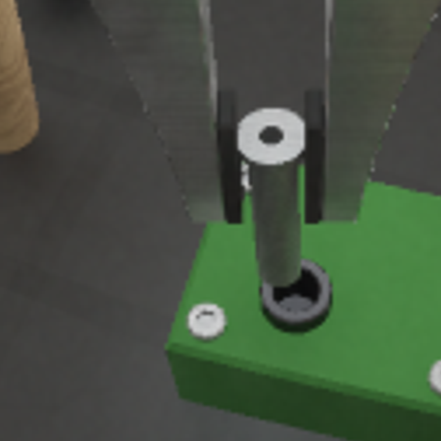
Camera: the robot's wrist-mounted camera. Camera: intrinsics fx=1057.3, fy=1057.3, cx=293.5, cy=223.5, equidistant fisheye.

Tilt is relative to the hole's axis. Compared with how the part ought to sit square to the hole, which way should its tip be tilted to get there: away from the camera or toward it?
Away from the camera
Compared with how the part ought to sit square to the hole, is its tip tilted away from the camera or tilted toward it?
Toward it
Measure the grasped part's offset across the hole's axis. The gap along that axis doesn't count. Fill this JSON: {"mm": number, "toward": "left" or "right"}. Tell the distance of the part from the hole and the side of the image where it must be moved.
{"mm": 2.5, "toward": "right"}
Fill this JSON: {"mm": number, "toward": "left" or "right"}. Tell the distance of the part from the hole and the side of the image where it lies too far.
{"mm": 2.5, "toward": "left"}
